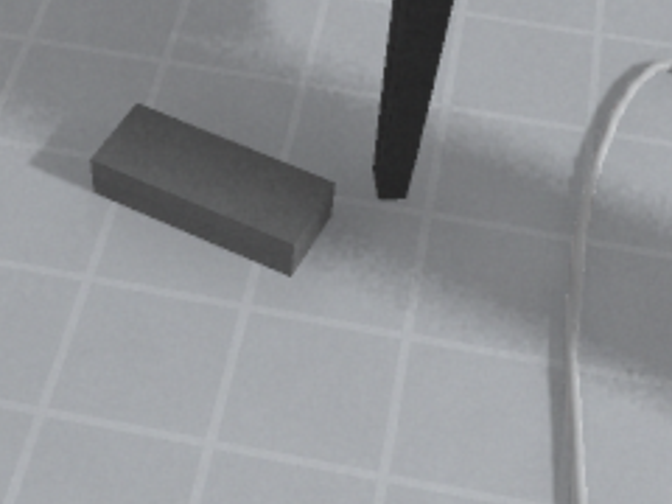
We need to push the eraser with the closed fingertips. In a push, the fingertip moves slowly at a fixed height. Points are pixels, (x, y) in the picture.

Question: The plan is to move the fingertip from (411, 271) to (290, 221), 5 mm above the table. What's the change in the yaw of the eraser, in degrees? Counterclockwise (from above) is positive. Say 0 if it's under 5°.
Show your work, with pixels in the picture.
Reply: In the picture, it goes mostly left.
The center of mass is at (212, 187).
The push's line passes through the center of mass.
Pushing left, through the center of mass, slides it with almost no turn.
Answer: 0
